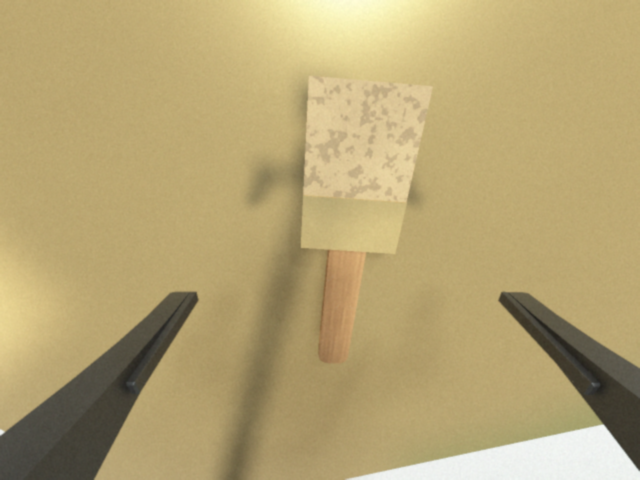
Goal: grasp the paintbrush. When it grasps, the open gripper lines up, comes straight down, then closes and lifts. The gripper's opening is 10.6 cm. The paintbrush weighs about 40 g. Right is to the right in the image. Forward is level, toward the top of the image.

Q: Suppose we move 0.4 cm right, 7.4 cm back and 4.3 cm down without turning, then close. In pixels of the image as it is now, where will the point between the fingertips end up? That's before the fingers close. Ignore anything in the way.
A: [342, 346]

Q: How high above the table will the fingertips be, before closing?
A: 0.8 cm

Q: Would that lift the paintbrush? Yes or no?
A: Yes

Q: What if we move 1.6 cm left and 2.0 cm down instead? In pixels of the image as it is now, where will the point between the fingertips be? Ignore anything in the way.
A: [306, 265]

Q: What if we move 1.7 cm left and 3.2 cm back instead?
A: [302, 357]
